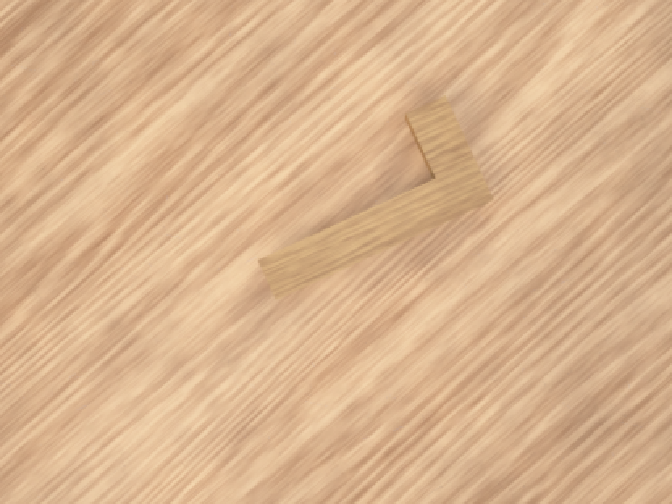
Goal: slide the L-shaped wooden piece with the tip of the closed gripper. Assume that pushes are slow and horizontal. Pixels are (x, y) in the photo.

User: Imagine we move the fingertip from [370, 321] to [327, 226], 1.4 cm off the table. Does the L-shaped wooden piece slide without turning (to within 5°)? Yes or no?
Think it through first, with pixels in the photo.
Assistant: In the photo, it goes mostly up.
The center of mass is at [390, 208].
The push's line passes left of the center of mass.
Pushing up, left of the center of mass, turns it clockwise.
Answer: No
